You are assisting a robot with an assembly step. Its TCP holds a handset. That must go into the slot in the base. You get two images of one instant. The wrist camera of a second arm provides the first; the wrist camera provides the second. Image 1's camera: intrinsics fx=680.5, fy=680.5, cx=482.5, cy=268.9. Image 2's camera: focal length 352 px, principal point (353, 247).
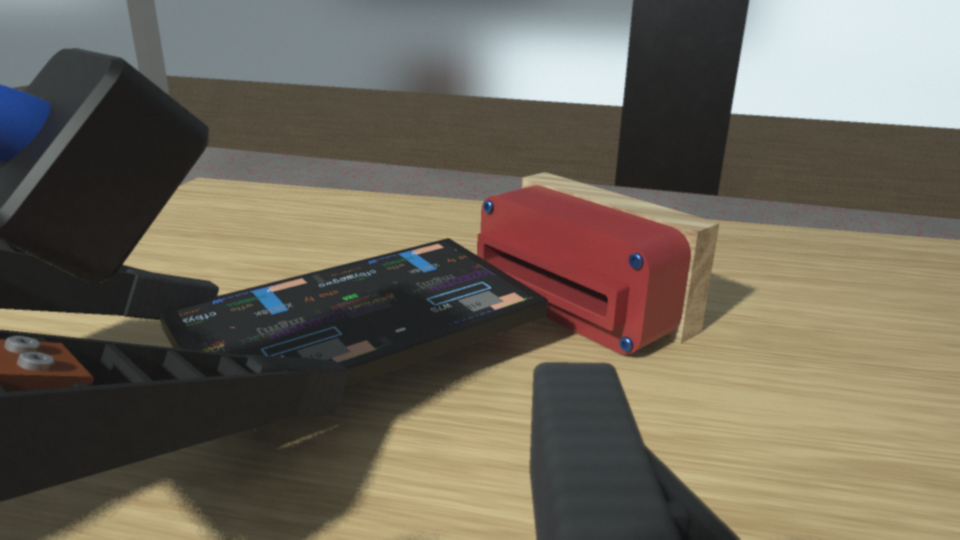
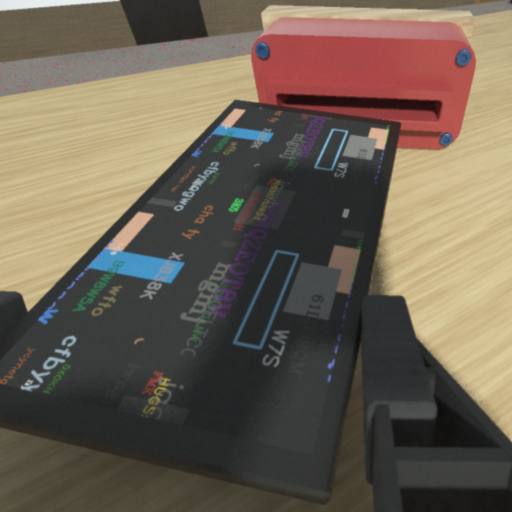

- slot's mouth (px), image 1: (539, 278)
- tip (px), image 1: (494, 273)
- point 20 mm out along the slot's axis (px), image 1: (502, 292)
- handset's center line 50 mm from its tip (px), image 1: (382, 307)
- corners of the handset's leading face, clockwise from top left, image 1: (450, 238), (548, 299), (546, 314), (449, 252)
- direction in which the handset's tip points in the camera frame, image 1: [0.81, -0.23, 0.54]
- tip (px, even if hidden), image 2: (316, 119)
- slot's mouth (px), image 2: (357, 108)
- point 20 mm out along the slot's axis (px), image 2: (353, 132)
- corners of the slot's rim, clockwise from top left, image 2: (275, 94), (442, 101), (438, 122), (278, 115)
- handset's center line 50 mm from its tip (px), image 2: (272, 198)
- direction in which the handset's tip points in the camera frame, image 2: [0.18, -0.71, 0.68]
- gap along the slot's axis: 9.7 mm
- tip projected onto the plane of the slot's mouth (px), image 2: (320, 108)
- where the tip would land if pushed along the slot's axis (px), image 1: (512, 267)

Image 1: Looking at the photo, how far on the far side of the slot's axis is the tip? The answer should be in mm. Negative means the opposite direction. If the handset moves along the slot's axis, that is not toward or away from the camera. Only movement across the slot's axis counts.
13.3

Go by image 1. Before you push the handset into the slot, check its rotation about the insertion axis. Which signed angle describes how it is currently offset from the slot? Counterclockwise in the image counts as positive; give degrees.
-3°

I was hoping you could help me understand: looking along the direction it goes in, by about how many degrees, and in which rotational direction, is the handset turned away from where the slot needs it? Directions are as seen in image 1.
3° clockwise

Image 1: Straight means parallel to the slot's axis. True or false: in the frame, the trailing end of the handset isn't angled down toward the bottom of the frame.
True

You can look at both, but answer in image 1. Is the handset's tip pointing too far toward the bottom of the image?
Yes

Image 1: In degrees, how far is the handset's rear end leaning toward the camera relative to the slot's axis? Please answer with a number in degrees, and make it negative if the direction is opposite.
-5

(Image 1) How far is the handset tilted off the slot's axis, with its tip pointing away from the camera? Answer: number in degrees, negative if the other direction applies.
-5

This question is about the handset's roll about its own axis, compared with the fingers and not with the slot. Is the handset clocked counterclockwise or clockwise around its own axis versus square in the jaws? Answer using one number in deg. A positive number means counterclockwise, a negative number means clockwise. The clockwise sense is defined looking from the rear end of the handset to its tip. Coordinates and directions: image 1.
-3

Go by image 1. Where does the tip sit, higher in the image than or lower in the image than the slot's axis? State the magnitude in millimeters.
higher, 7.6 mm

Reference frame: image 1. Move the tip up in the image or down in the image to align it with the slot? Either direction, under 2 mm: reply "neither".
down
